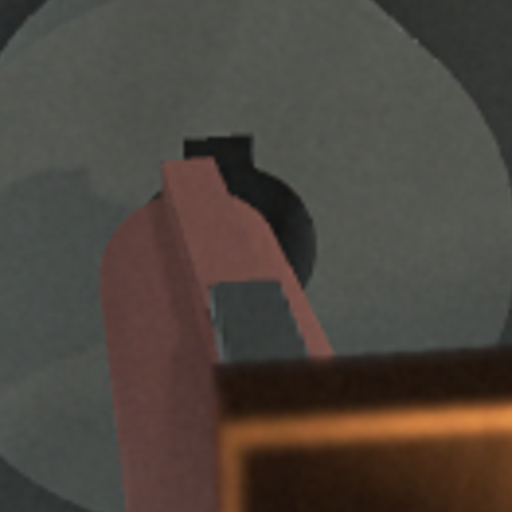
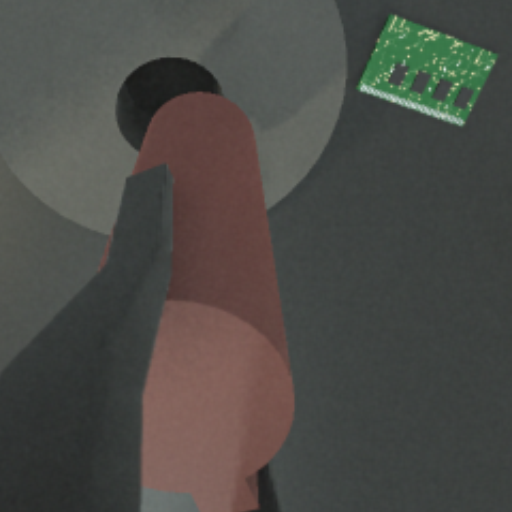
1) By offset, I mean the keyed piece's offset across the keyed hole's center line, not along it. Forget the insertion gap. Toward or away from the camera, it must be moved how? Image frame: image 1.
Away from the camera
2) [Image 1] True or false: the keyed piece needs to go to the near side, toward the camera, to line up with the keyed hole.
False
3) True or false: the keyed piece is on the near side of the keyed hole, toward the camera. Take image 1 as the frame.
True
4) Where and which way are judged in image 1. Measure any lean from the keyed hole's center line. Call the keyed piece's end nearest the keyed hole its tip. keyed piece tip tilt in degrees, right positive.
-6
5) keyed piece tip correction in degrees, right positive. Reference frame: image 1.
6
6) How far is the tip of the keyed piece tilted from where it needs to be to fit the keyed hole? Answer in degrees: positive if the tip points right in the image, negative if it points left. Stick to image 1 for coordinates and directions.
-6°
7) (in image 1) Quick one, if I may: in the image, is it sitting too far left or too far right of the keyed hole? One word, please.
left
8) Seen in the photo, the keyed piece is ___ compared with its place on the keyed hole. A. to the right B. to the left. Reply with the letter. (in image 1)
B
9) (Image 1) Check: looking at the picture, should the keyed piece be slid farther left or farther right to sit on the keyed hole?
Farther right
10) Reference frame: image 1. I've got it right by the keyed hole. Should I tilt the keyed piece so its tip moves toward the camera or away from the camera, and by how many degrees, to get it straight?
Tip away from the camera, 3°
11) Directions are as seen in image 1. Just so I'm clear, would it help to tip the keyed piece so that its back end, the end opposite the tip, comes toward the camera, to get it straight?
Yes
